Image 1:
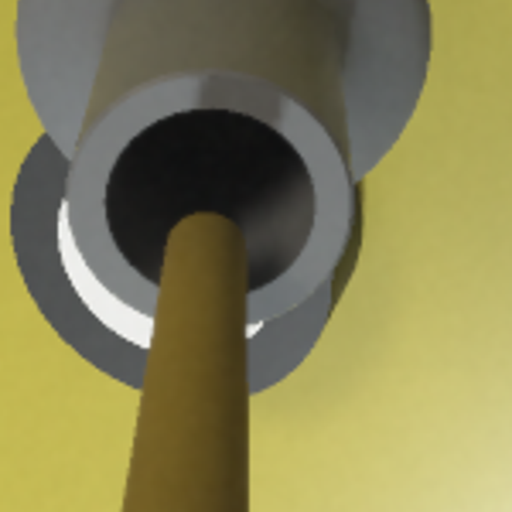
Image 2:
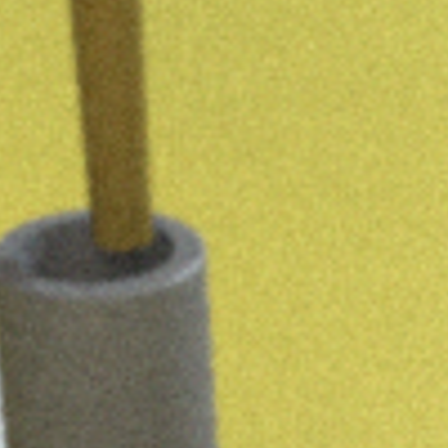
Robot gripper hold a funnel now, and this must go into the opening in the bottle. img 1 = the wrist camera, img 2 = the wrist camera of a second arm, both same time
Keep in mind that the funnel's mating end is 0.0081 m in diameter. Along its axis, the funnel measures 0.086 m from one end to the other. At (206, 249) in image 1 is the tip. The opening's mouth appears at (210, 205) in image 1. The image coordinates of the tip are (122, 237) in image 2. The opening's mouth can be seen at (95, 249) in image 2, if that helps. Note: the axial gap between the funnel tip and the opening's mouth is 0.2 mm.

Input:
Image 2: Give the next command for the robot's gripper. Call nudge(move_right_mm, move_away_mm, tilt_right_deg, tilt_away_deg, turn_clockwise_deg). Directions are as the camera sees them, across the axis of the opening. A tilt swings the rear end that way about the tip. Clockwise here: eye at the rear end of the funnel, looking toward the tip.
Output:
nudge(-3.0, -2.3, 0, 0, 0)

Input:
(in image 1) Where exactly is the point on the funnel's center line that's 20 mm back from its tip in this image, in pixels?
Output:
(195, 385)

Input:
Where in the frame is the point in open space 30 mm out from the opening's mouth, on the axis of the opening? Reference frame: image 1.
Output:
(192, 419)

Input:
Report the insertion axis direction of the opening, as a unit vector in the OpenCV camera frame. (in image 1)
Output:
[0.00, -0.32, 0.95]

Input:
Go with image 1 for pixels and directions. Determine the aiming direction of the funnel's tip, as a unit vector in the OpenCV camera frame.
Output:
[0.00, -0.33, 0.95]

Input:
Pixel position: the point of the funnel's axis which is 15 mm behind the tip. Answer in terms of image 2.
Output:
(113, 106)

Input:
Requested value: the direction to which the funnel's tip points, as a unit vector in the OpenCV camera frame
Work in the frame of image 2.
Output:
[0.11, 0.95, 0.29]

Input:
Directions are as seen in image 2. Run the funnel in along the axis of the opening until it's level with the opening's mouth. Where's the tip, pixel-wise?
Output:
(123, 239)

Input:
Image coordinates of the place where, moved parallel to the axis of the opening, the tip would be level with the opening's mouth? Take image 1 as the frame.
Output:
(206, 248)
